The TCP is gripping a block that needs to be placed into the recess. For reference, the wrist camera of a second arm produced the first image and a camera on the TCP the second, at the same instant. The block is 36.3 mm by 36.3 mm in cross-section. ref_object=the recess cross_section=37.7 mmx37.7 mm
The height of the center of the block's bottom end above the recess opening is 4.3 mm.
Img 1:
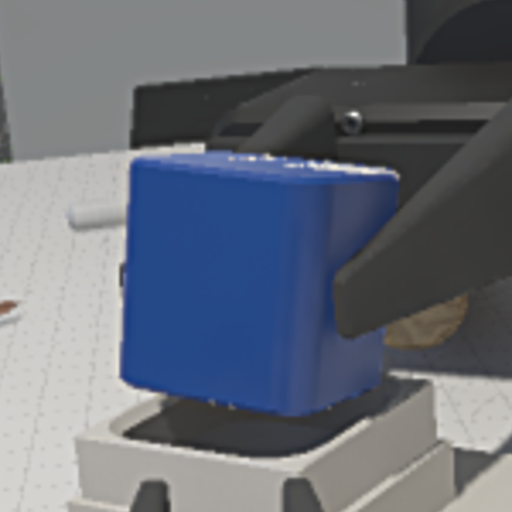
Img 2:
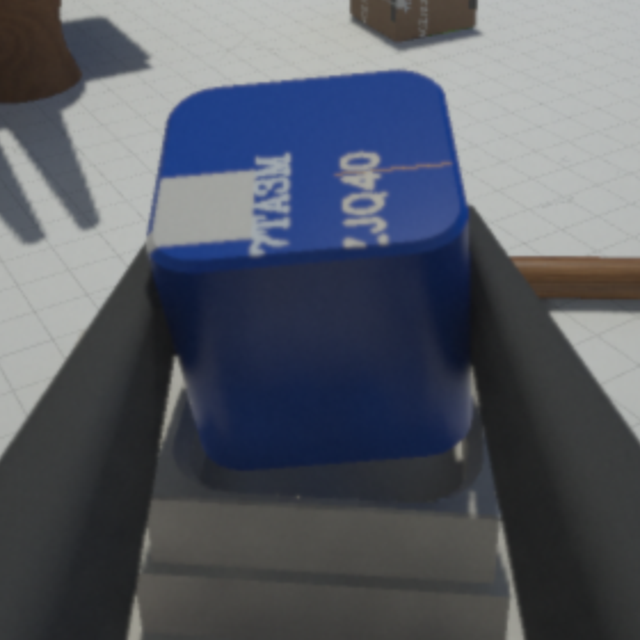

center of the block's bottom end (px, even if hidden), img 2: (333, 362)
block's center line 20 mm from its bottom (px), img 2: (319, 259)
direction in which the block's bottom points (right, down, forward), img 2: [0.10, 0.77, 0.63]
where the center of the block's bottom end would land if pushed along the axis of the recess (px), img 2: (334, 386)
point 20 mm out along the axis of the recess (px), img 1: (245, 293)

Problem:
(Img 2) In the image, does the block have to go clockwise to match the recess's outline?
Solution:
Yes.

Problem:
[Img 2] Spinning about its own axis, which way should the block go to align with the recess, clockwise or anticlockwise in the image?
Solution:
It should go clockwise.
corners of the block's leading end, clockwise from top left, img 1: (111, 384), (212, 356), (384, 385), (296, 419)
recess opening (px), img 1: (256, 406)
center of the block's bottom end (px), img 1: (251, 385)
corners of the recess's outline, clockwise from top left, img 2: (227, 310), (462, 320), (470, 494), (176, 478)
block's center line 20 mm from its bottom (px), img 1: (259, 267)
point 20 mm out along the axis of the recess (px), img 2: (333, 274)

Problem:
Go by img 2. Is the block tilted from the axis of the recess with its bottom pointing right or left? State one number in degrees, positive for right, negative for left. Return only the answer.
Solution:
5

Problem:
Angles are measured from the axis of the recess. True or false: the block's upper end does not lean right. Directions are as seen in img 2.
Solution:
true

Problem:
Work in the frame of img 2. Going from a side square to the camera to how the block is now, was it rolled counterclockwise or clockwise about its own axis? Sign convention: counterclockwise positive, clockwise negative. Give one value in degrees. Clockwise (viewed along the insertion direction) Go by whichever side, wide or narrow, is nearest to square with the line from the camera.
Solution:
-5
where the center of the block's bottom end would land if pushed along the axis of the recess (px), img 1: (253, 408)

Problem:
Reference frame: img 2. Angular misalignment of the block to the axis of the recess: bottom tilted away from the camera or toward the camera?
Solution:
away
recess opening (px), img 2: (334, 391)
